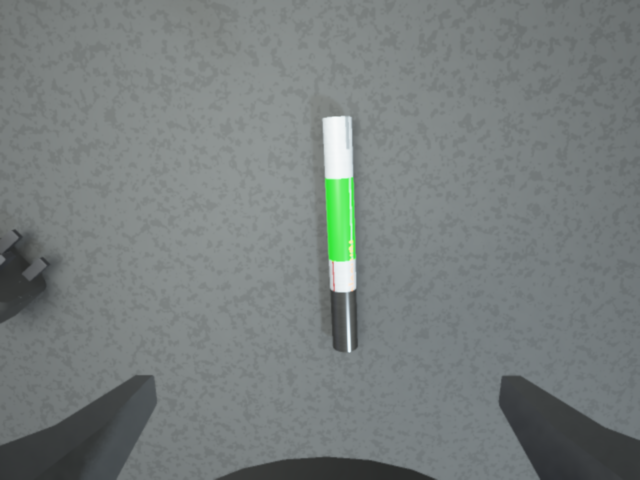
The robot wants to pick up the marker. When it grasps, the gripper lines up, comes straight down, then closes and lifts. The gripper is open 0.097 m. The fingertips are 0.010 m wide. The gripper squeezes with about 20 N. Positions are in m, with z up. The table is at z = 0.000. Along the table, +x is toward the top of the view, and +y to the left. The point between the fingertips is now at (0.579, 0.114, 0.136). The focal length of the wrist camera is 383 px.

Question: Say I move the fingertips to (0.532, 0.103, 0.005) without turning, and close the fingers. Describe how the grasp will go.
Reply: It's held firmly, and lifts cleanly.
